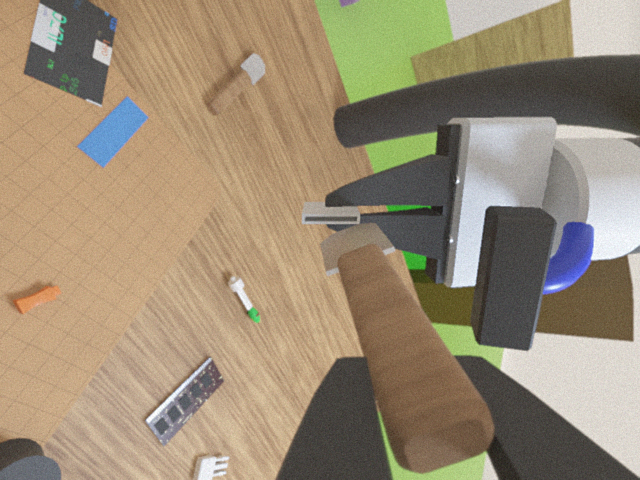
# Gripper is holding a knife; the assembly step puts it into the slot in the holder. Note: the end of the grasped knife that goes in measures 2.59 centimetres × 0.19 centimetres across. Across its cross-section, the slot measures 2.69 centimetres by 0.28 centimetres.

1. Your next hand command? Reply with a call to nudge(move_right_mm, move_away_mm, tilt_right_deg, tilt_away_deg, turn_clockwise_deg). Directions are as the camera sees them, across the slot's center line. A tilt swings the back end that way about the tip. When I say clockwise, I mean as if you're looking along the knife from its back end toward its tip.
nudge(-6.2, -1.3, -4, 0, 21)
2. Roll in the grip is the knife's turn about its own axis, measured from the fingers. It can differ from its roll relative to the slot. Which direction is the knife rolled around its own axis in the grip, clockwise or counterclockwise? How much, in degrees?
Counterclockwise, 20°
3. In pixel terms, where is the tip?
x=345, y=229
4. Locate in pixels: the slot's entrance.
x=330, y=219
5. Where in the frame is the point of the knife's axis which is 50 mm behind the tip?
x=365, y=272
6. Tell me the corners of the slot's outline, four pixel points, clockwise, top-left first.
x=304, y=216, x=357, y=216, x=357, y=221, x=304, y=221
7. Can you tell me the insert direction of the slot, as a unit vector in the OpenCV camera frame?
[0.00, -0.31, 0.95]
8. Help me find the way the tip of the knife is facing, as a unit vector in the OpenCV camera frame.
[-0.07, -0.30, 0.95]
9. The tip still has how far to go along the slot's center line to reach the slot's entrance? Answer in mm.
18 mm
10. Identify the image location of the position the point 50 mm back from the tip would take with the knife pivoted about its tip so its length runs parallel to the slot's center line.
x=355, y=273
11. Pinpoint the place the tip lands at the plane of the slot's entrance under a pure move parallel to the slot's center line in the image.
x=343, y=219
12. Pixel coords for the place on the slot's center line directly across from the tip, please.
x=331, y=229
